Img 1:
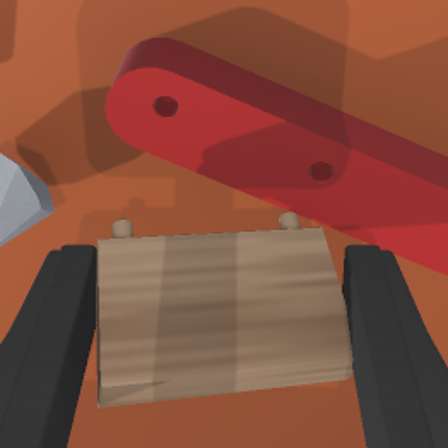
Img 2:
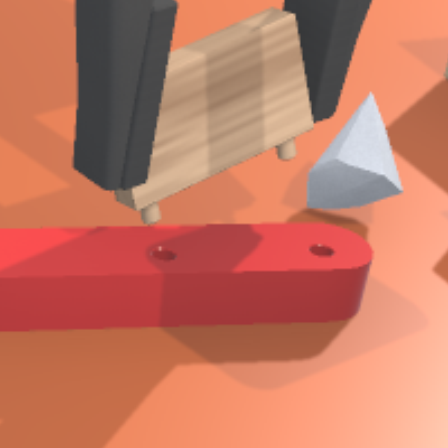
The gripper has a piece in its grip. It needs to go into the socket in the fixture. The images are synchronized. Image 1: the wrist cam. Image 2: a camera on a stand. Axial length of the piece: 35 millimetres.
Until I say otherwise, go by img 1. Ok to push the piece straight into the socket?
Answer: Not yet. Tilt the piece's tail end 15° to the left and 13° nearer to the camera, pivoting on its leading end. Turn it 15° clockwise, as seen from its tail end. Move the piece 6.1 mm to the right and 18.1 mm nearer to the camera. Then slide it straight in.
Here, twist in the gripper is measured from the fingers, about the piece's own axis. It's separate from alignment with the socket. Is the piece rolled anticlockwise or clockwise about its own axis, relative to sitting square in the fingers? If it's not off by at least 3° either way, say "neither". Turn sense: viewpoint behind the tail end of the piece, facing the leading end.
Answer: Clockwise
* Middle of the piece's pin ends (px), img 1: (207, 219)
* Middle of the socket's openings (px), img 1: (244, 140)
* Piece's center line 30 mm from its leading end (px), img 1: (229, 357)
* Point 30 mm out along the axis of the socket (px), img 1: (235, 240)
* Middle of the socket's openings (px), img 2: (243, 252)
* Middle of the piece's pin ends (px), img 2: (220, 189)
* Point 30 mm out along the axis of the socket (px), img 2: (269, 131)
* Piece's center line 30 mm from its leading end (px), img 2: (197, 69)
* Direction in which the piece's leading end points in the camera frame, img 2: [0.26, 0.83, 0.50]
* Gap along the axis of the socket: 5.9 mm
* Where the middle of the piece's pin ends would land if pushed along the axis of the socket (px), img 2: (215, 211)
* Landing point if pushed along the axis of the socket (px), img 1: (209, 201)
